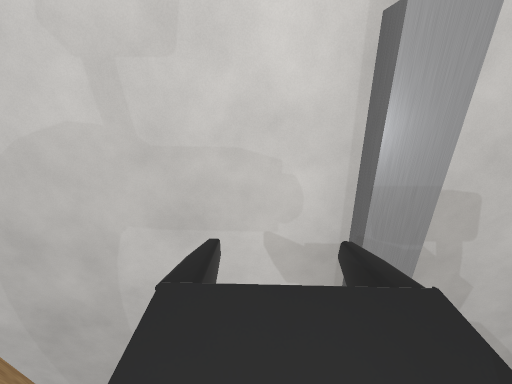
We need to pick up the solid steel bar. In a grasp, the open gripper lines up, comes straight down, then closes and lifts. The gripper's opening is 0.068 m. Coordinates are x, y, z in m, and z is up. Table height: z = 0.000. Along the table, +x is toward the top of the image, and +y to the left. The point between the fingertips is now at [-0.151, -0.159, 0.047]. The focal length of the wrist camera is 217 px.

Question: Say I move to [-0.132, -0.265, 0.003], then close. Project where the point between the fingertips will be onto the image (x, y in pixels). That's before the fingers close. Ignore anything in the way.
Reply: [424, 187]

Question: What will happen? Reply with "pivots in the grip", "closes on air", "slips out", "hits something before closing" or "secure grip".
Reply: hits something before closing

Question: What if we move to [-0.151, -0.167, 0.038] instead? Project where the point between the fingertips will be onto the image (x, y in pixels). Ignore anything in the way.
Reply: [291, 239]

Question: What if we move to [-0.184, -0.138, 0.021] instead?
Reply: [246, 259]

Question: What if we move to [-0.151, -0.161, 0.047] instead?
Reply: [284, 248]

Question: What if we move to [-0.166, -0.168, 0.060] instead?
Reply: [297, 284]

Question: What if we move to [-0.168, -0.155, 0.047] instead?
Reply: [272, 270]

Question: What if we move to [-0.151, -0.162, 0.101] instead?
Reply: [301, 350]
